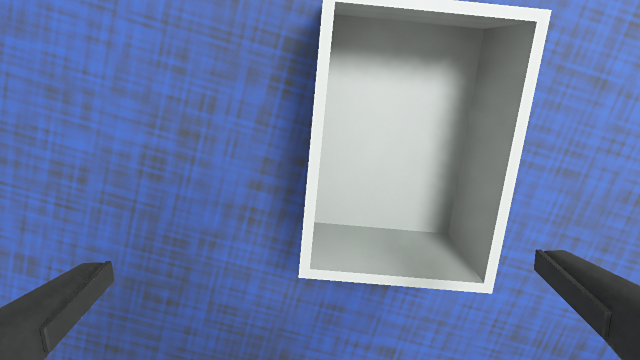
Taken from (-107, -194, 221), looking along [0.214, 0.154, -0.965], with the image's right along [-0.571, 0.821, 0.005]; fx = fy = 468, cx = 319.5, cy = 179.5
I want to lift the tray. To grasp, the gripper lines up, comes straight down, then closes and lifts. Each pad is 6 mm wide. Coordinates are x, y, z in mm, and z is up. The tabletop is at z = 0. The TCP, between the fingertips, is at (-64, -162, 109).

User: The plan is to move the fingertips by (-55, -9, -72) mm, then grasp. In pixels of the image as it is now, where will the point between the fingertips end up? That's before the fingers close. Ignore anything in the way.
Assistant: (384, 59)

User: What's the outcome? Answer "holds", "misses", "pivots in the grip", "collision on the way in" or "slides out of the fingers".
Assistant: holds
